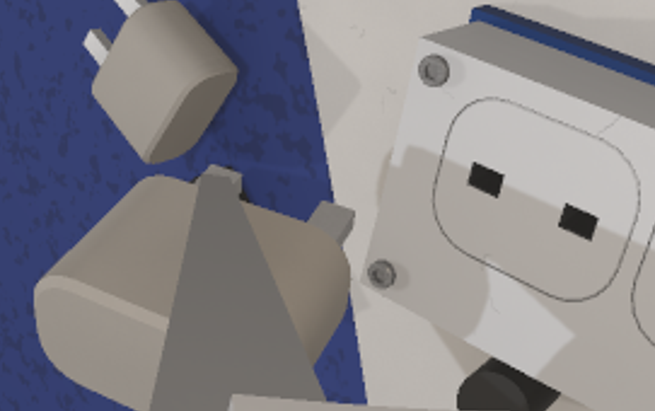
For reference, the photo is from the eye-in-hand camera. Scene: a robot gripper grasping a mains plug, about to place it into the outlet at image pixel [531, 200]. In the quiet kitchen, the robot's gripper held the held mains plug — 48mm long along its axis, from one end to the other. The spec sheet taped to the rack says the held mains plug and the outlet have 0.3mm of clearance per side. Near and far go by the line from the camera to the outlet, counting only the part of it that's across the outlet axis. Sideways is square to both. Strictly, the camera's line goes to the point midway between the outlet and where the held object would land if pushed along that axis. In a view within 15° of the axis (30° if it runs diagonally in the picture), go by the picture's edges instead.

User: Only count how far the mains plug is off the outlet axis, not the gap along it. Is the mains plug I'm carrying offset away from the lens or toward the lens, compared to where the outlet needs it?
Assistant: It's offset away from the lens.

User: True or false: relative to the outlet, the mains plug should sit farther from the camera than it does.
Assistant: False

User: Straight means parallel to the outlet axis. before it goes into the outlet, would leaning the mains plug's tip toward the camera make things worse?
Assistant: no

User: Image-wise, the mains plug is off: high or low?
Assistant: High

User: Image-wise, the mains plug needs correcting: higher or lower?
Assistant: Lower

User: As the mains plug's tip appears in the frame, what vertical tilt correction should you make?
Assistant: Tip tilted down

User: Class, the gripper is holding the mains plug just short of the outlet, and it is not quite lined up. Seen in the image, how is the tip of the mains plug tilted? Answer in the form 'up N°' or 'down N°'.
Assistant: up 20.6°
